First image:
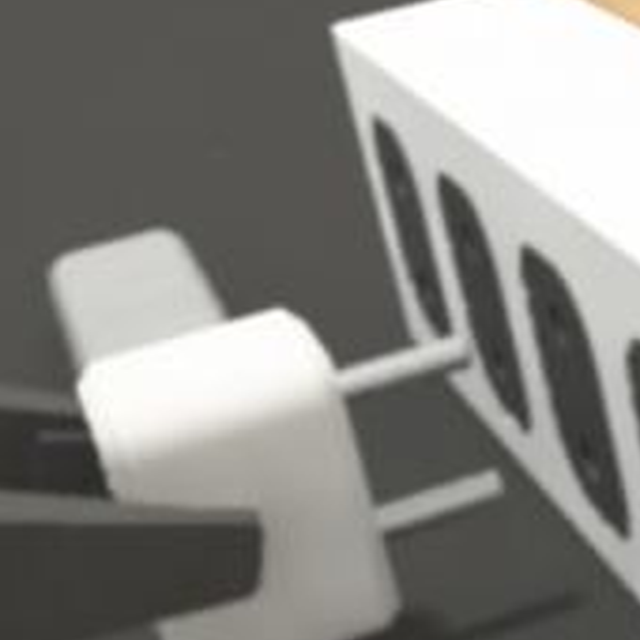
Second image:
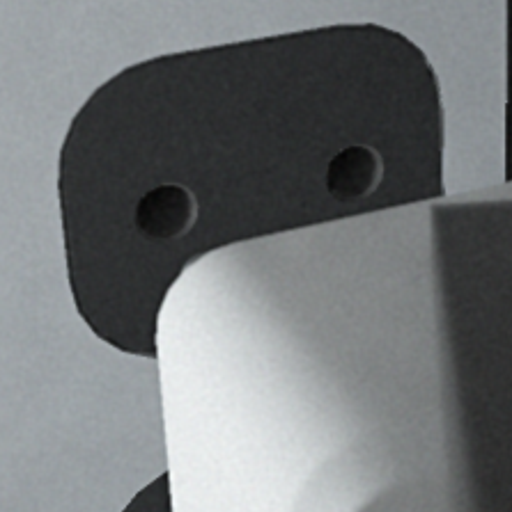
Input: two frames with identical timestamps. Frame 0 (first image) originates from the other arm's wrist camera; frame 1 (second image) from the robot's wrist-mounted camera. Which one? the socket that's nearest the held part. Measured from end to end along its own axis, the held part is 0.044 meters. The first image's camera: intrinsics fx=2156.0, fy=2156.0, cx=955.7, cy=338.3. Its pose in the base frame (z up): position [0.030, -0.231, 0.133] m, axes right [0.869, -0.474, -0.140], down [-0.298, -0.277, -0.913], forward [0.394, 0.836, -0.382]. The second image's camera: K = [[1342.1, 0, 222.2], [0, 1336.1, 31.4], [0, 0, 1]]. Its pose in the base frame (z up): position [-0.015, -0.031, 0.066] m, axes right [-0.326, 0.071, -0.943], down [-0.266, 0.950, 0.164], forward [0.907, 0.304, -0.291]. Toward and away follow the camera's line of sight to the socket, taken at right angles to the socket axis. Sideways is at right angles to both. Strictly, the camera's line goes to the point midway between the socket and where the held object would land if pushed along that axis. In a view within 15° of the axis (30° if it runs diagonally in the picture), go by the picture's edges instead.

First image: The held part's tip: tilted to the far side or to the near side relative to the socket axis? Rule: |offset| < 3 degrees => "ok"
ok
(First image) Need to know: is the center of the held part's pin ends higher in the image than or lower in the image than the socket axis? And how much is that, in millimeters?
0.3 mm higher
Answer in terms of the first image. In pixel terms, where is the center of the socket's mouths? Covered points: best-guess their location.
(573, 393)
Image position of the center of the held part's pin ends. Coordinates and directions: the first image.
(485, 419)
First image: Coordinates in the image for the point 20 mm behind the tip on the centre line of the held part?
(329, 469)
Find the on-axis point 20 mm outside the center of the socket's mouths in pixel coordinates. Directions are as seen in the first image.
(422, 441)
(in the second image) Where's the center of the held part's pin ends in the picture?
(307, 248)
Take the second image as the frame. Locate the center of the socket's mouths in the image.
(262, 192)
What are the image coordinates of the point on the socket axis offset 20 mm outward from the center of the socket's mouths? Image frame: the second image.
(349, 289)
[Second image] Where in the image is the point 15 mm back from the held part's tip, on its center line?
(383, 332)
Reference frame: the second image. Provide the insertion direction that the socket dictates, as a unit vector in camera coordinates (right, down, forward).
[-0.33, -0.29, 0.90]
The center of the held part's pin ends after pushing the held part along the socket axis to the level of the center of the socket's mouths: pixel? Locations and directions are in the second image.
(260, 195)
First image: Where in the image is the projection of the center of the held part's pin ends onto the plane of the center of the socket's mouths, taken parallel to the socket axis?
(572, 391)
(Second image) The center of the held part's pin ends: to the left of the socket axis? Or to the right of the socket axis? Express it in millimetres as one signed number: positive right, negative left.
-0.3
